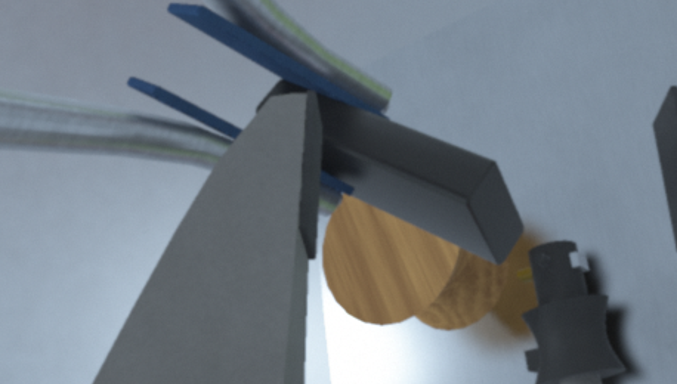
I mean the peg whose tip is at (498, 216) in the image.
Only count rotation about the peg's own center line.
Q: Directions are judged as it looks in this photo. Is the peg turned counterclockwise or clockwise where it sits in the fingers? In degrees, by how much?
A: 17 deg clockwise
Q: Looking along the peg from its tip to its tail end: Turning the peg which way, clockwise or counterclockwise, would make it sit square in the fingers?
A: Counterclockwise
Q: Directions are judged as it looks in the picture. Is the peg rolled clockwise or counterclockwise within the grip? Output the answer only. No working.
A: Clockwise
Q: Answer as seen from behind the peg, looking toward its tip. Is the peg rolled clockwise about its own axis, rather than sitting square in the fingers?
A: No
